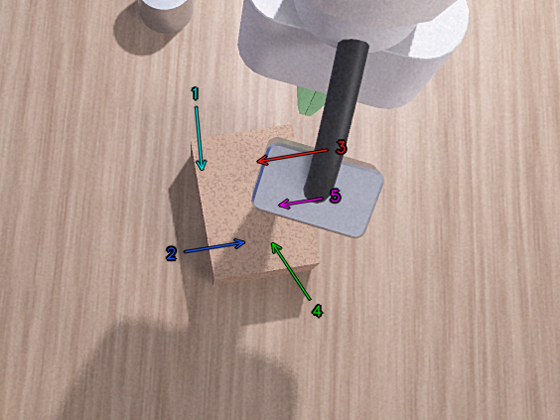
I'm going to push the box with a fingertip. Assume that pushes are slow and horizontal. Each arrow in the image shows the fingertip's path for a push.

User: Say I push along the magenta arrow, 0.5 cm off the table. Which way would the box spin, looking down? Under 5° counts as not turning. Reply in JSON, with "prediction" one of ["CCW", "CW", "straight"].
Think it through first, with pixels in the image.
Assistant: The push goes from (321, 198) to (280, 205).
In the image, it goes mostly left.
The center of mass is at (251, 205). Projected to the push's height, it's at (250, 209).
The push's line passes through the center of mass.
Pushing left, through the center of mass, slides it with almost no turn.
Answer: {"prediction": "straight"}
